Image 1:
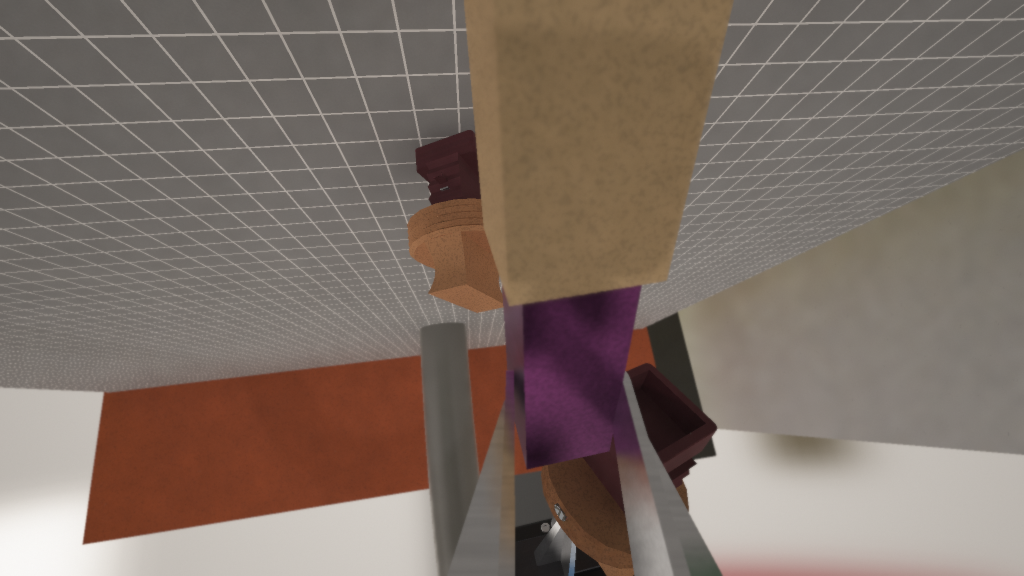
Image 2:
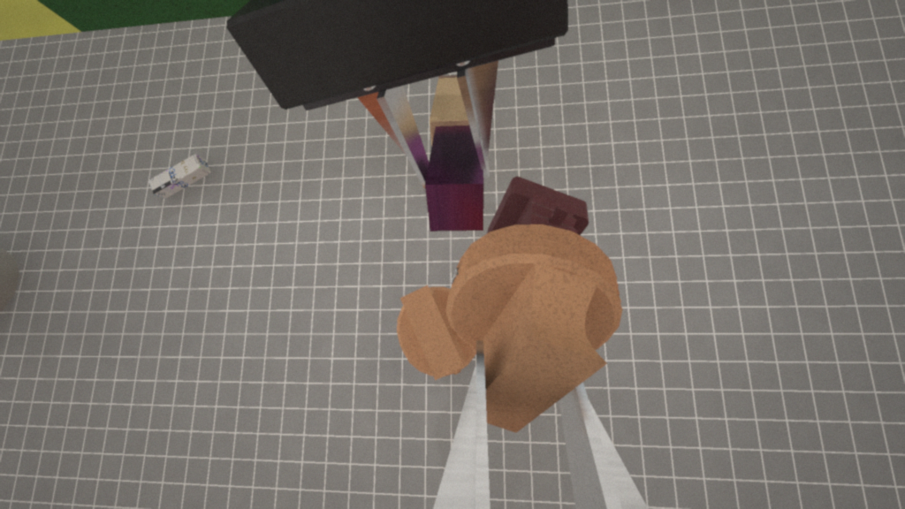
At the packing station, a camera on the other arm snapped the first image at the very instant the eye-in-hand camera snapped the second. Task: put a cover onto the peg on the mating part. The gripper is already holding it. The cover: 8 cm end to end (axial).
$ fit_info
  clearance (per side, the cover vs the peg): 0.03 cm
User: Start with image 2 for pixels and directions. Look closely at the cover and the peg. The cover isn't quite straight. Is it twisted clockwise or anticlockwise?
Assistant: clockwise
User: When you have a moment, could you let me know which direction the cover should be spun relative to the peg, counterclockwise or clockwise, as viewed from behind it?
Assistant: Counterclockwise
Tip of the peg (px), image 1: (556, 423)
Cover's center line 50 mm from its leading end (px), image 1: (610, 484)
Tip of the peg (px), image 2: (455, 208)
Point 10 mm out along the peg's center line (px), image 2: (454, 222)
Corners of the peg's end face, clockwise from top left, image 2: (424, 184), (484, 183), (483, 230), (430, 231)
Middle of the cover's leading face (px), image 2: (534, 217)
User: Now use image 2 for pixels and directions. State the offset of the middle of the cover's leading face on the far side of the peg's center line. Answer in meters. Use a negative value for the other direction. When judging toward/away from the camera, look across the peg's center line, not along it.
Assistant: +0.0056
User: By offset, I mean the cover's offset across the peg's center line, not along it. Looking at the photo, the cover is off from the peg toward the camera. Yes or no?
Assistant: No
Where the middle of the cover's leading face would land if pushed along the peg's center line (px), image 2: (532, 211)
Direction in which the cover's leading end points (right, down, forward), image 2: [0.20, -0.67, 0.71]
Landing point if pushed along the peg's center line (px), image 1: (653, 398)
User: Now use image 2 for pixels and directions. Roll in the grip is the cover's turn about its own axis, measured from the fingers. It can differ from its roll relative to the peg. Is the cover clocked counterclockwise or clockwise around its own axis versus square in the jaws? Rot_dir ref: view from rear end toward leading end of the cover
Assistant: Clockwise
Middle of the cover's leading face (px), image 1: (651, 407)
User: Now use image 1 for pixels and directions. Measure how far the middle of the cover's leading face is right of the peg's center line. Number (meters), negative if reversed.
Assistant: +0.0287
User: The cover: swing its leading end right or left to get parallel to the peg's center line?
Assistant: Left
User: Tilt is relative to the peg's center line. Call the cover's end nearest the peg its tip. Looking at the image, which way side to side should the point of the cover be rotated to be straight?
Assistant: Left
